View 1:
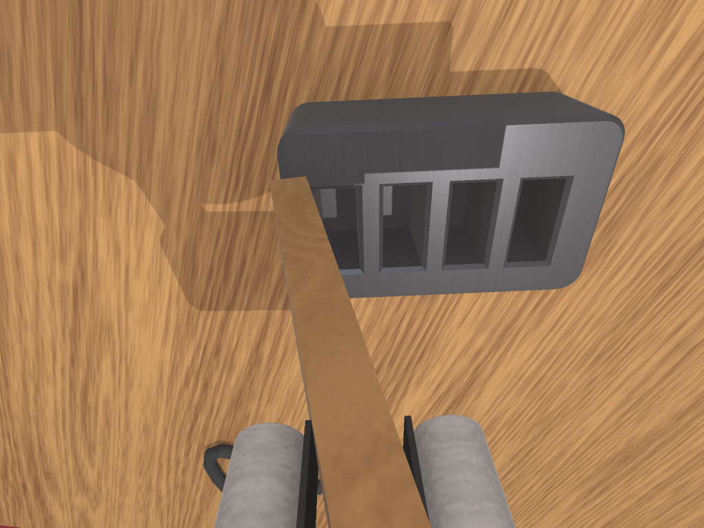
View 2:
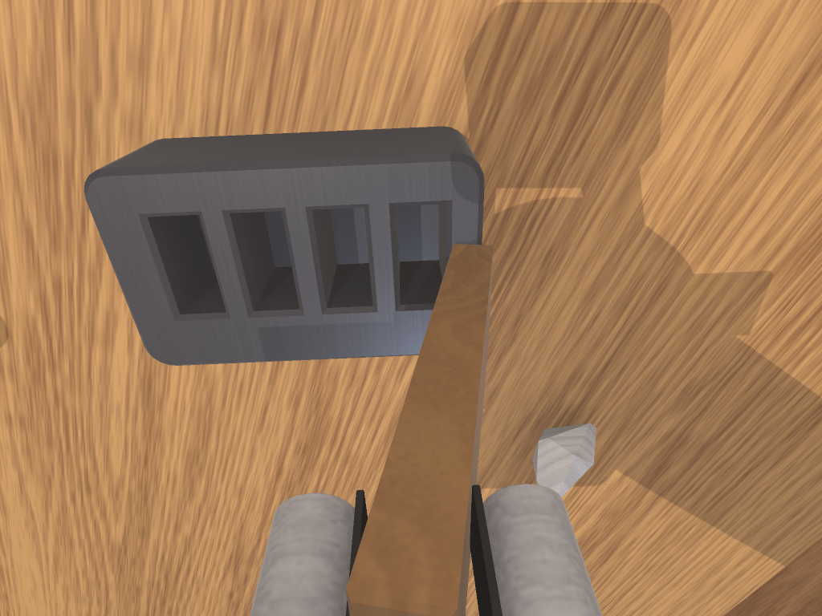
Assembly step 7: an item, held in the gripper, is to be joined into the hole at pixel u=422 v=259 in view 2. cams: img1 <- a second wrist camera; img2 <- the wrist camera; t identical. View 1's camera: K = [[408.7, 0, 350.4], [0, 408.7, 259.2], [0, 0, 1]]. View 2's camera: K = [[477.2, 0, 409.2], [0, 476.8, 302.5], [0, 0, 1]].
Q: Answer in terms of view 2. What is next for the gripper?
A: Tilt the item's rear end 11° to the right and 6° away from the viewer, pivoting on its tip. Move the item 10.1 mm to the left and 8.8 mm toward the viewer. Then guide it straight in.
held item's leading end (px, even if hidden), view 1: (292, 218)
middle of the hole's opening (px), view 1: (338, 233)
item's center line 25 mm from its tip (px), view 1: (306, 275)
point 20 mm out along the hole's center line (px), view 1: (337, 274)
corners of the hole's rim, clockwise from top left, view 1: (313, 191), (357, 189), (360, 270), (320, 272)
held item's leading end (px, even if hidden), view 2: (472, 289)
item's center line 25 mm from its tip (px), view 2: (462, 346)
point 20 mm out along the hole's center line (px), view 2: (426, 303)
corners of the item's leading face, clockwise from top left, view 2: (456, 245), (491, 246), (487, 331), (455, 329)
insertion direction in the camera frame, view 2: [-0.02, -0.51, 0.86]
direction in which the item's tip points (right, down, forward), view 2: [0.19, -0.45, 0.87]
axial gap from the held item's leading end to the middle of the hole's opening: 3.3 mm
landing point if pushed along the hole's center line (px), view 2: (470, 283)
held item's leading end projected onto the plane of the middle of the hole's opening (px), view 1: (294, 212)
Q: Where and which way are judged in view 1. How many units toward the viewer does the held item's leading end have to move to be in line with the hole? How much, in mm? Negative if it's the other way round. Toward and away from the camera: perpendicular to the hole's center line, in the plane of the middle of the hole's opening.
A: -4.8
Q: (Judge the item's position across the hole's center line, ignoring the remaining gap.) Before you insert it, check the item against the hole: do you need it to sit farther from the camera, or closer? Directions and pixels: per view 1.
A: Farther
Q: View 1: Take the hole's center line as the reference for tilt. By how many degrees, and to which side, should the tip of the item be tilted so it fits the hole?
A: 12° to the right
